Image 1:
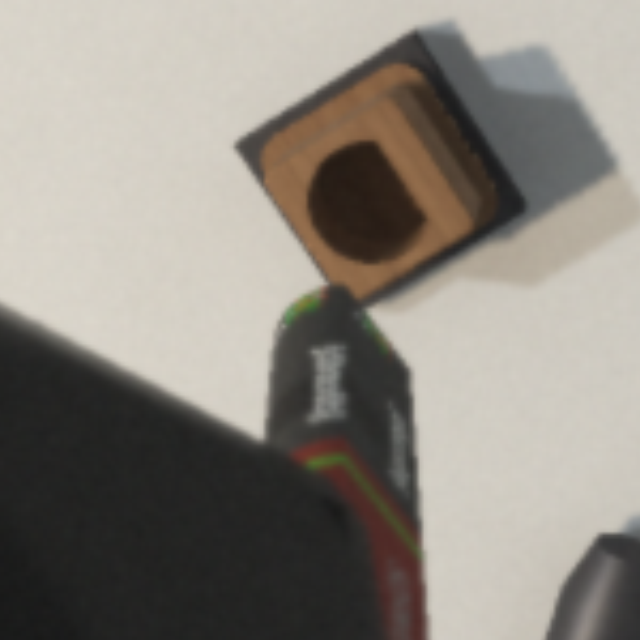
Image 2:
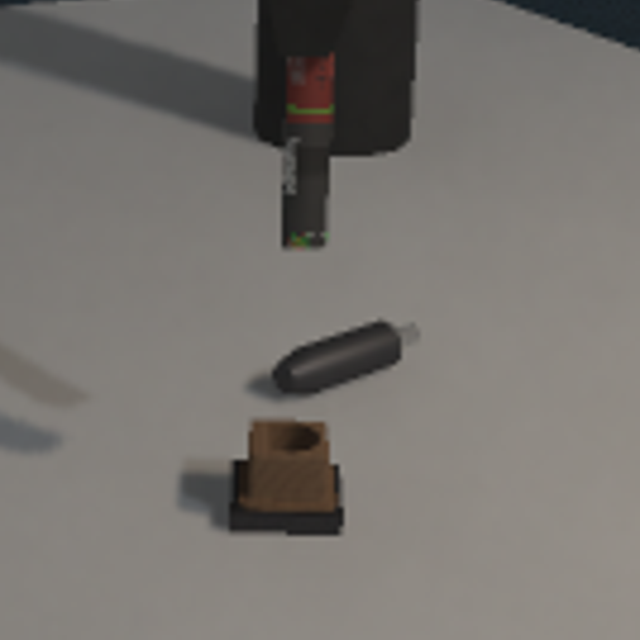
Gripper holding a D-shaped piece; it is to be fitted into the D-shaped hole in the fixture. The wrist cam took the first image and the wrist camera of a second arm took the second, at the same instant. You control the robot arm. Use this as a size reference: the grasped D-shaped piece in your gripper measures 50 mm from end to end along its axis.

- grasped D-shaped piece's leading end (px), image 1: [344, 348]
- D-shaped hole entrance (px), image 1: [370, 202]
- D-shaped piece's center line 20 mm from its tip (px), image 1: [343, 474]
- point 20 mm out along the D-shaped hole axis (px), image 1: [350, 249]
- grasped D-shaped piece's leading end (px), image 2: [297, 244]
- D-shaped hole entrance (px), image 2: [288, 437]
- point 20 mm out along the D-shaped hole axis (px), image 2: [293, 351]
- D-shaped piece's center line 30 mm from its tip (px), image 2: [303, 96]
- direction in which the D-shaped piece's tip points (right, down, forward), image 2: [-0.03, 0.98, 0.19]
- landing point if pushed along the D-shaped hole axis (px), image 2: [288, 430]
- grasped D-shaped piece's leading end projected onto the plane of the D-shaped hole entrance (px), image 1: [388, 228]
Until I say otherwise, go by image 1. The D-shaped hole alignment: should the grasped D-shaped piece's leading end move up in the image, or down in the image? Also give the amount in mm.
up, 2.7 mm
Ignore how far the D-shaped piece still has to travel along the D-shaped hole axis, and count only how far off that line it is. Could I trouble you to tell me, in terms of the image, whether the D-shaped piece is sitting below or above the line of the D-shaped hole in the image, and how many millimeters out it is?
Below, 2.7 mm
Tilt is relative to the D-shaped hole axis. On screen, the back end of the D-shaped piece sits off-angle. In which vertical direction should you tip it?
Up
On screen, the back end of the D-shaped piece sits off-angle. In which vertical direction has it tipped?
Down
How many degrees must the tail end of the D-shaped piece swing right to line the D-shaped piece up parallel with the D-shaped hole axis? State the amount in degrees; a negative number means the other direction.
-6
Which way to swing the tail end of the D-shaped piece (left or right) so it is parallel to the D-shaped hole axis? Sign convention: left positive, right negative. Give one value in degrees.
6
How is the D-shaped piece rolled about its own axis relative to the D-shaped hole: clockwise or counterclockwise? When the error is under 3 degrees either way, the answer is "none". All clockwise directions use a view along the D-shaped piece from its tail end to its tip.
none
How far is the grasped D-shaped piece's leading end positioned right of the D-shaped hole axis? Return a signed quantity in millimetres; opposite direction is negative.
1.8
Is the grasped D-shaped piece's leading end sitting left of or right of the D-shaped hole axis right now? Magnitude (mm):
right, 1.8 mm
